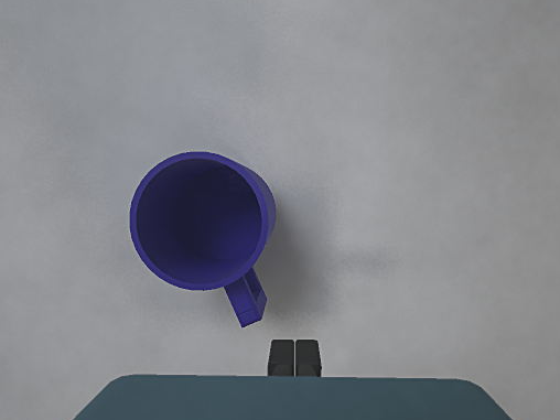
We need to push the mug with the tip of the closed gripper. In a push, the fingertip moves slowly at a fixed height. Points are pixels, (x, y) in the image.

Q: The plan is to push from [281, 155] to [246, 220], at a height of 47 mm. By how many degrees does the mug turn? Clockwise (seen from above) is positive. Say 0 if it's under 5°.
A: 18
